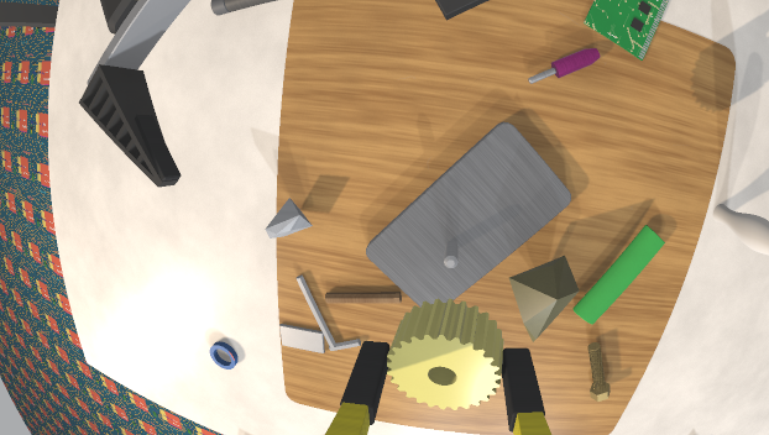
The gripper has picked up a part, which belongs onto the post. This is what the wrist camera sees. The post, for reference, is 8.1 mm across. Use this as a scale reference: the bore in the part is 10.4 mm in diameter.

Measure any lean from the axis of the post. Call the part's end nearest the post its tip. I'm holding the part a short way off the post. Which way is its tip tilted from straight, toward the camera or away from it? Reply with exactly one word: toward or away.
toward
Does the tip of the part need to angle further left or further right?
Further left
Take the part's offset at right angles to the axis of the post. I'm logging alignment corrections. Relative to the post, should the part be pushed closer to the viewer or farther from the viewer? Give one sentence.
It should be pushed farther from the viewer.
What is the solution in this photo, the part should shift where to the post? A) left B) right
A
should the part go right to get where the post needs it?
no
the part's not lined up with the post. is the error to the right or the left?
to the right
